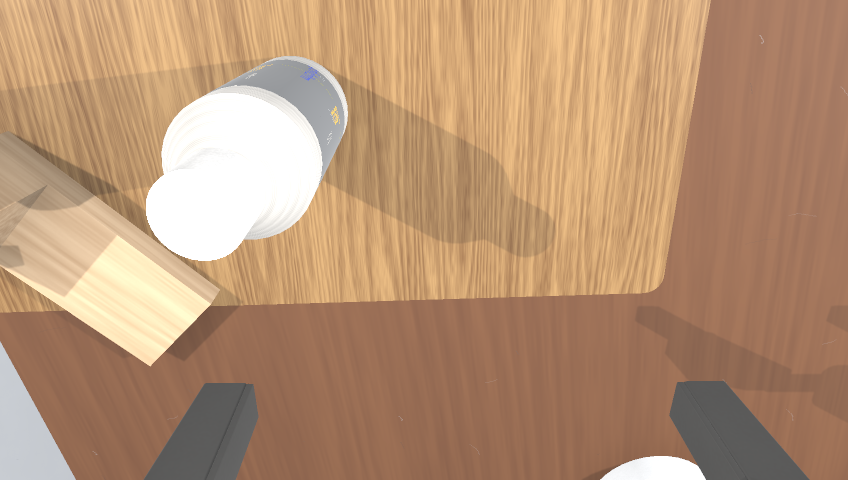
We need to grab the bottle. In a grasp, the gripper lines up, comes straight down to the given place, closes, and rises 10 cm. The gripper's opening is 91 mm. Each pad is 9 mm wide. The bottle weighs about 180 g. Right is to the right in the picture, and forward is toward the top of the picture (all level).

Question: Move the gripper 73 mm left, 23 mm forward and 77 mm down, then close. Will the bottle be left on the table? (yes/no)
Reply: no

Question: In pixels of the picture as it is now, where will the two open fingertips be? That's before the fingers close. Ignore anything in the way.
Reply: (83, 182) and (364, 182)

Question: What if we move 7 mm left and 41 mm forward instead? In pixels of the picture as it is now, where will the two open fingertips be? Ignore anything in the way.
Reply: (190, 228) and (673, 228)

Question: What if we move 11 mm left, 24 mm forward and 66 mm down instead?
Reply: (266, 191) and (562, 190)

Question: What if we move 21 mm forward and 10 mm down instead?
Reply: (256, 295) and (671, 294)

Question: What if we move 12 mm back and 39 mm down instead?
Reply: (297, 340) and (609, 339)

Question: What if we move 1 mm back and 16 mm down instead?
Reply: (274, 359) and (644, 357)

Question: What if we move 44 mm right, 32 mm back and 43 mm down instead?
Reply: (447, 387) and (739, 386)
